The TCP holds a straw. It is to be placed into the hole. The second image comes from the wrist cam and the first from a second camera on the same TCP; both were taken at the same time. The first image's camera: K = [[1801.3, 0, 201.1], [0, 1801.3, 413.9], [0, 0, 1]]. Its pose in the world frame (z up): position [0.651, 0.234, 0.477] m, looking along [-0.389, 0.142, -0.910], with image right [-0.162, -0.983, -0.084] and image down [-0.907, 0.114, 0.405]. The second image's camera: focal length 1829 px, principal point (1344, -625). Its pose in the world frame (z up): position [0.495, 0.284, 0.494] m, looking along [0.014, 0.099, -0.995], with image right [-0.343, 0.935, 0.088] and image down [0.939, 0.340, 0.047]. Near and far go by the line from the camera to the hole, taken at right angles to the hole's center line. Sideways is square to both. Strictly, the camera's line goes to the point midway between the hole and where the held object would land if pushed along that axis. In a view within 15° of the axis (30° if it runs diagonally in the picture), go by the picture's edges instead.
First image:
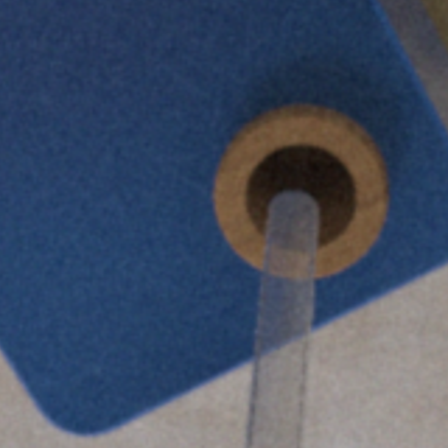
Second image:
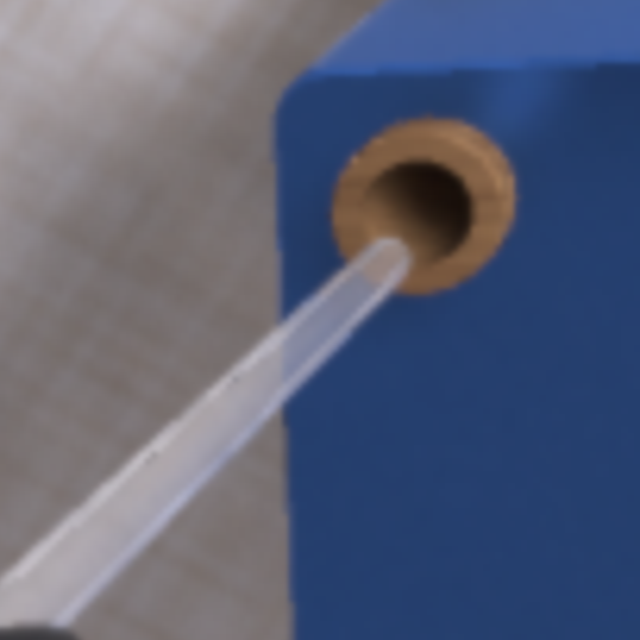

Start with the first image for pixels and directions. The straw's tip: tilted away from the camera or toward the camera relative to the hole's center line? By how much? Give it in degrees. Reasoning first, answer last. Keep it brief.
Tip at (293, 212)
20 mm back along its center line: (282, 351)
If it were straight, that would be at (284, 288)
The difference has a component of 66.2 px away from the camera
At about 11.69 px/mm, that's 66.2 / 11.69 = 5.7 mm
Its tail end leans asin(5.7 / 20) = 17° that way, so its tip points toward the camera
Answer: 17° toward

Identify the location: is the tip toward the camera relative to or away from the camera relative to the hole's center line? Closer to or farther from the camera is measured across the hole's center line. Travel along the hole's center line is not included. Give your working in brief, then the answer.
The first image: tip at (293, 212), hole at (301, 198)
The second image: tip at (384, 263), hole at (417, 213)
Let g be the gap along the axis, d the offset away from the first image's camera, and s the offset to the right in the first image
s ≈ -0.5 mm
In the first image it looks 1.3 mm out along the axis: 0.3 g + 0.96 d = 1.3
In the second image it looks 4.6 mm out along the axis: 0.54 g - 0.84 d + 0.07 s = 4.6
Solving: g = 7.2 mm, d = -0.9 mm
Answer: Toward
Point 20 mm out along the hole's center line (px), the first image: (292, 269)
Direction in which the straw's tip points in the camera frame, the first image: [0.09, -0.65, 0.76]
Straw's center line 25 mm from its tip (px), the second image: (298, 347)
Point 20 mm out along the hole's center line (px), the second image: (319, 332)
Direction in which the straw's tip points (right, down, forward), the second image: [-0.23, 0.20, 0.95]
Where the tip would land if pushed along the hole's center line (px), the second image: (416, 224)
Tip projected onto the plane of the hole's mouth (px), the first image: (296, 188)
